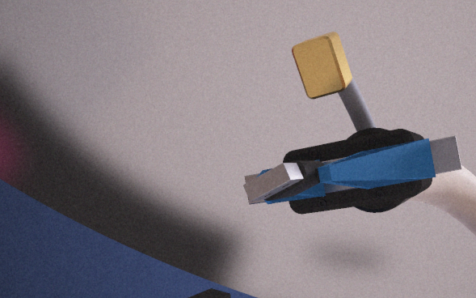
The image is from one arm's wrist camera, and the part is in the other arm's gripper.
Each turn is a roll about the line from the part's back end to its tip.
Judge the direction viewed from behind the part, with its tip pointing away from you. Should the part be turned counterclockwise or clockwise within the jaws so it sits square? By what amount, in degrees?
16.7 degrees counterclockwise
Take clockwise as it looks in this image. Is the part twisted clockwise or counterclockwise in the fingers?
counterclockwise
